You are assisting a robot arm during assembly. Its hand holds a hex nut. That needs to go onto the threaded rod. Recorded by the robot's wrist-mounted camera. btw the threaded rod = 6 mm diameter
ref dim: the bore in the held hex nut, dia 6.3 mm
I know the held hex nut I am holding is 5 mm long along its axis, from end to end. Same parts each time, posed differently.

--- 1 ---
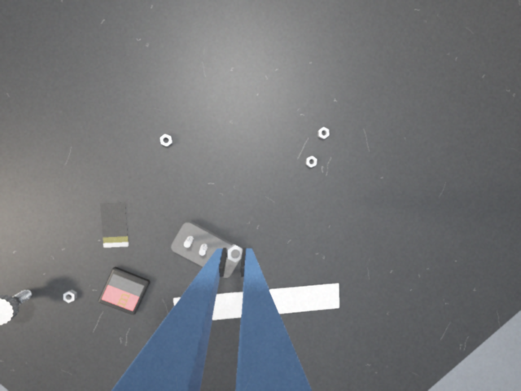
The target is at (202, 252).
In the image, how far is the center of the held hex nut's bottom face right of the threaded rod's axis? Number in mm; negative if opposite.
24.0
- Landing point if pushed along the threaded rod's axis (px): (233, 230)

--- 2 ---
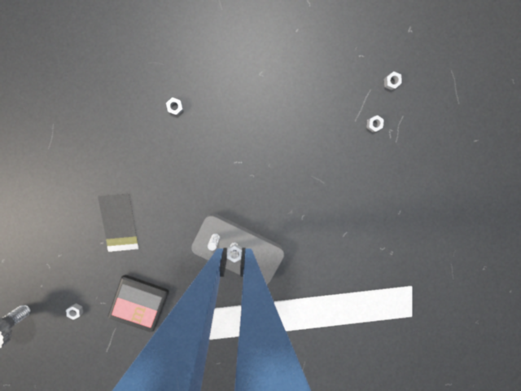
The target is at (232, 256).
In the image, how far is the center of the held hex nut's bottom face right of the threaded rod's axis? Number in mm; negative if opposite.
1.2
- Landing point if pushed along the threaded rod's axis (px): (235, 250)

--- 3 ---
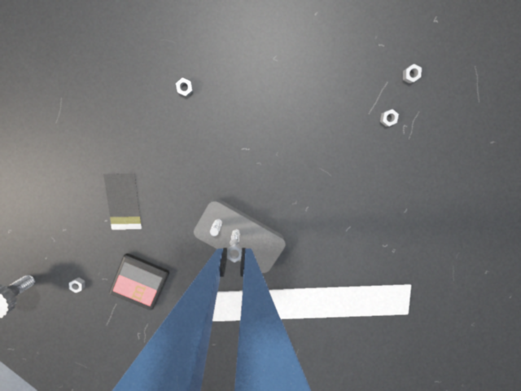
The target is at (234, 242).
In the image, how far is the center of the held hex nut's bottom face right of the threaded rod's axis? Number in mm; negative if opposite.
1.8
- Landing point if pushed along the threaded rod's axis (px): (235, 249)

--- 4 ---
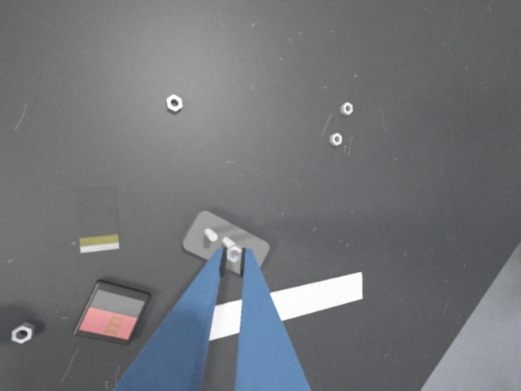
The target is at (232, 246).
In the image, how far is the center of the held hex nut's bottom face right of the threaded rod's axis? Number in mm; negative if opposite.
-1.3
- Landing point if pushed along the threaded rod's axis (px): (230, 247)

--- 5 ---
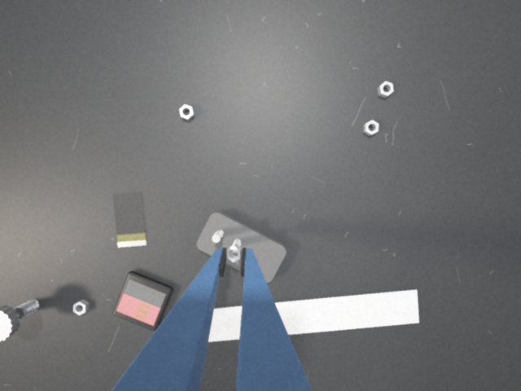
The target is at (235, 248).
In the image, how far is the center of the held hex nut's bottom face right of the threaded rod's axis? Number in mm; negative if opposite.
1.3
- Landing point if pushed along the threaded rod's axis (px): (237, 248)

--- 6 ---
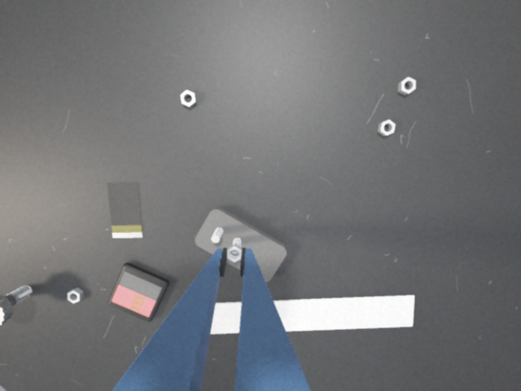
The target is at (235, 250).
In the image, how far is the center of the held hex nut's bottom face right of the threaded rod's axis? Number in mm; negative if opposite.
0.0
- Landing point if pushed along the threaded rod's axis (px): (235, 250)

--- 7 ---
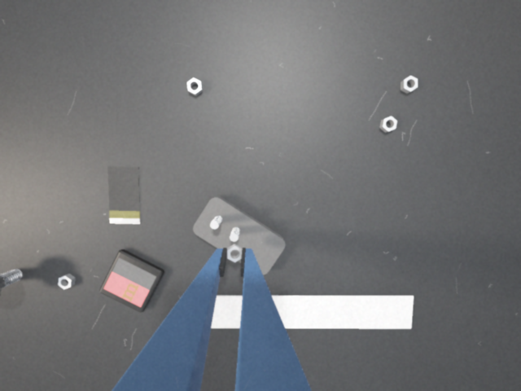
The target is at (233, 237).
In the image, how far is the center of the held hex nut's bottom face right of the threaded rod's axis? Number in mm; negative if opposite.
3.0
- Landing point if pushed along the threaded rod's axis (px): (234, 251)

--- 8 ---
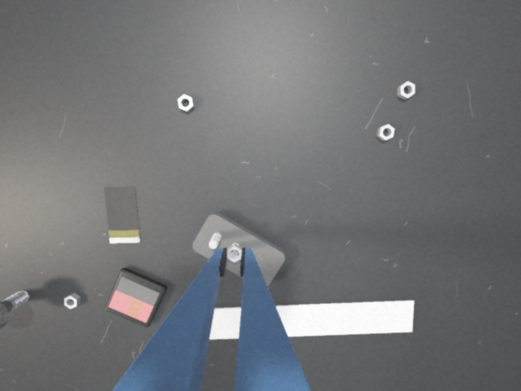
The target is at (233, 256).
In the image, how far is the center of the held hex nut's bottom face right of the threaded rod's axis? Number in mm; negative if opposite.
0.7
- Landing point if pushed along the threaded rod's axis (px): (235, 251)
